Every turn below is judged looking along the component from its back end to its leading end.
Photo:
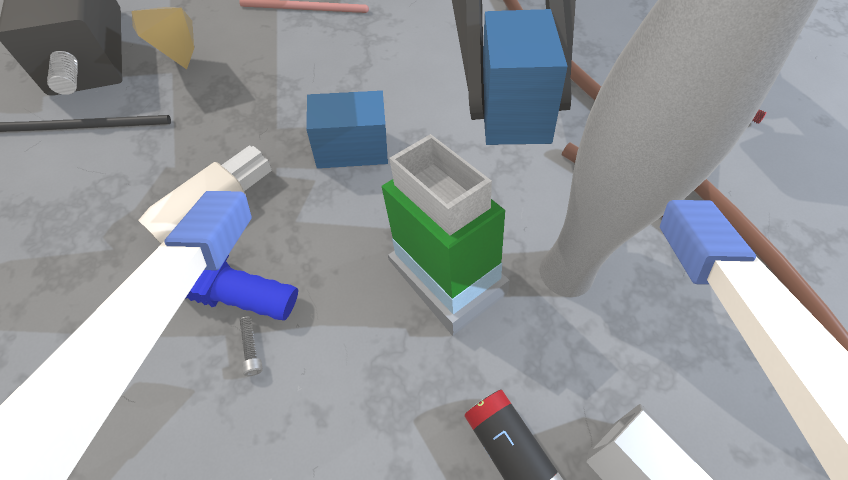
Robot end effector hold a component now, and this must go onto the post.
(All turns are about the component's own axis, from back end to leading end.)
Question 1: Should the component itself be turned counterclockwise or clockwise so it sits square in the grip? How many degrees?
3° clockwise

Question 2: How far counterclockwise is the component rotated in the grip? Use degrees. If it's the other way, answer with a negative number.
3
